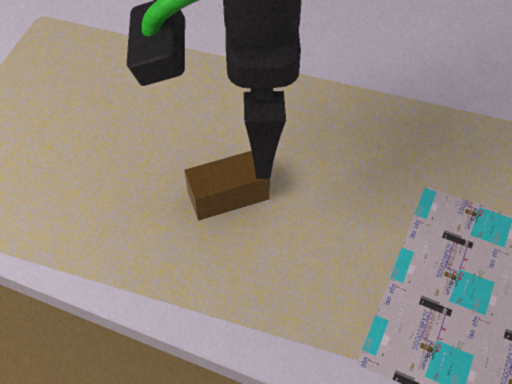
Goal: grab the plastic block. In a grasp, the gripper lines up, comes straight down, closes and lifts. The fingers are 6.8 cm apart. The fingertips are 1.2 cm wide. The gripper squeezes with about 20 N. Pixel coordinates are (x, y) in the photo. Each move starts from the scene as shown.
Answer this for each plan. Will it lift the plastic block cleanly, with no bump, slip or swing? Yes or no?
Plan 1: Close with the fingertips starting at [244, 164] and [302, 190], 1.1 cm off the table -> No
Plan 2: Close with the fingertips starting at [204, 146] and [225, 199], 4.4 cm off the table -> No
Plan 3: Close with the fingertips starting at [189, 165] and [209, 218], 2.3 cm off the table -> Yes
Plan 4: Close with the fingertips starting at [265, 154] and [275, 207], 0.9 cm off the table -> No
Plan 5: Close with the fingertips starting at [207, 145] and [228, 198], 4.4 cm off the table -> No
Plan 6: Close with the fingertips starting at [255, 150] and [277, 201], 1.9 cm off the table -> Yes
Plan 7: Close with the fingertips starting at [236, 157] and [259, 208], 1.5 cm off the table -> Yes
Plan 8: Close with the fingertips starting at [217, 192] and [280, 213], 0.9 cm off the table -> No
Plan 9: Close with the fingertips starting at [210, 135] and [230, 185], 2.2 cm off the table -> No
